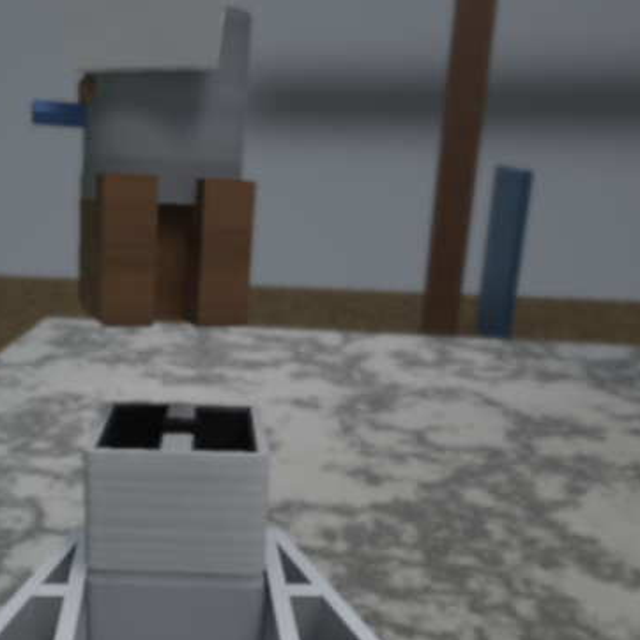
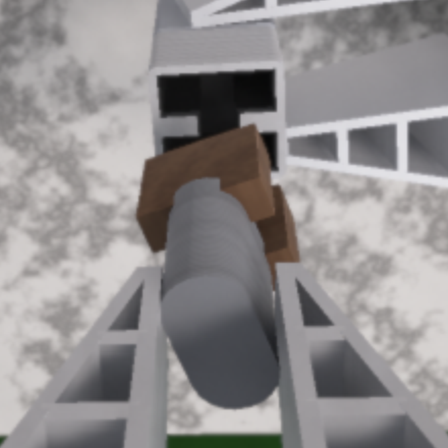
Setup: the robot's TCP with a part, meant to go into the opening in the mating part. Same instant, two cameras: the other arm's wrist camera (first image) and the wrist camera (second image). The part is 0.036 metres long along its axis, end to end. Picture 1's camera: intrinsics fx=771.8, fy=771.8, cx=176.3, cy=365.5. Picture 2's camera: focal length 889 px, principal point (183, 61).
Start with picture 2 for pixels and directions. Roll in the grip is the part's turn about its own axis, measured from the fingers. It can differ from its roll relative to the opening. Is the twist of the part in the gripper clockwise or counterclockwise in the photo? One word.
counterclockwise
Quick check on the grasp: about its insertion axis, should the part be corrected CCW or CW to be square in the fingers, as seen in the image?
CW
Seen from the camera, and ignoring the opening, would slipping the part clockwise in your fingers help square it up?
Yes
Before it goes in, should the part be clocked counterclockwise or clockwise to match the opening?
clockwise
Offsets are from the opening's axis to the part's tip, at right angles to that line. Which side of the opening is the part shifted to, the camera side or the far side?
The far side, 3 mm.
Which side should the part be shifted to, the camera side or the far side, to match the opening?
The camera side, 3 mm.
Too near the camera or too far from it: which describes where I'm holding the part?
Too far from it.
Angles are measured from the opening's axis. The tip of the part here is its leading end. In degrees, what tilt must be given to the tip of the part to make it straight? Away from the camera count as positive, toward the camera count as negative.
-1.9°
